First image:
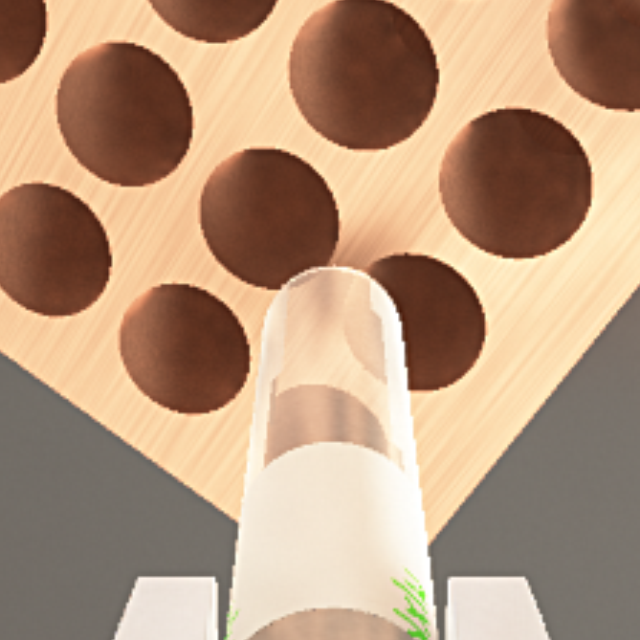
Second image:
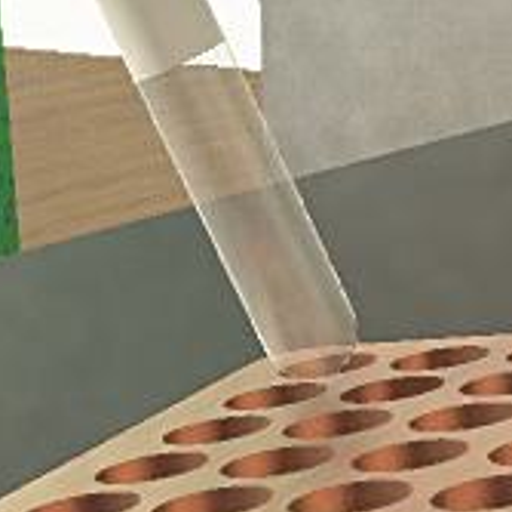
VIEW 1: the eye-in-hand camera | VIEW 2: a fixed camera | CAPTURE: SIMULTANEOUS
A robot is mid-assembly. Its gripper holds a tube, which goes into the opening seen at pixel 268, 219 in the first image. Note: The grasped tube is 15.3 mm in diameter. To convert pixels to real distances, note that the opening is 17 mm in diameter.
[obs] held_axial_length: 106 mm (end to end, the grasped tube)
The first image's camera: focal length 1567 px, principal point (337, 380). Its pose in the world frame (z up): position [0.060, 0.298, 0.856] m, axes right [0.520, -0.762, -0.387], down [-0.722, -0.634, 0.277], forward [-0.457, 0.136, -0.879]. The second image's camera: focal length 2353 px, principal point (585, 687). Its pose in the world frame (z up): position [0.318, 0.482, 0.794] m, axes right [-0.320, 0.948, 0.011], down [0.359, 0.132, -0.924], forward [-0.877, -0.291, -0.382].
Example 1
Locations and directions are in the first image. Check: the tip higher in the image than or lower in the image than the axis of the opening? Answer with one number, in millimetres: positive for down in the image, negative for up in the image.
10
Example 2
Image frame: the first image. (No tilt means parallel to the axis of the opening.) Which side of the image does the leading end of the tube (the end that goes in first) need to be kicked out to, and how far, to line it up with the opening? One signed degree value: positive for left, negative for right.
-16°
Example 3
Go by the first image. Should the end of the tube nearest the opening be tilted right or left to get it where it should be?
right
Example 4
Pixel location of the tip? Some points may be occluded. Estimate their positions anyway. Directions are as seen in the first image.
(332, 312)
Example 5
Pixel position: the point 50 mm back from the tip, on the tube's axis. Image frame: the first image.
(331, 509)
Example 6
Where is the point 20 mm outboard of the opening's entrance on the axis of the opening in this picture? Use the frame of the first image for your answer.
(209, 273)
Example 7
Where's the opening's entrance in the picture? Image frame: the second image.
(392, 389)
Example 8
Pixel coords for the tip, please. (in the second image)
(329, 373)
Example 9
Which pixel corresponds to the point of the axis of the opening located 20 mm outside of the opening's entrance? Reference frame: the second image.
(371, 262)
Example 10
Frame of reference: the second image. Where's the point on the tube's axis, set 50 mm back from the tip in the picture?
(189, 78)
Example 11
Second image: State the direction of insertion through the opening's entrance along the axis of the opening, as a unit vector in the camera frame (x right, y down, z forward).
[0.13, 0.93, 0.33]
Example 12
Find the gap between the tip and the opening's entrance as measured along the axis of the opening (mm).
2 mm
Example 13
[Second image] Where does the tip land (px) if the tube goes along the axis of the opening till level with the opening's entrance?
(332, 387)
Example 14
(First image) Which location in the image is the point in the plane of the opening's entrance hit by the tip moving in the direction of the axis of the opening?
(337, 306)
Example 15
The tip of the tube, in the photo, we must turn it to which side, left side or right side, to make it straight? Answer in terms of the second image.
left
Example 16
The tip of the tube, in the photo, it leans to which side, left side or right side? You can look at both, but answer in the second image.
right
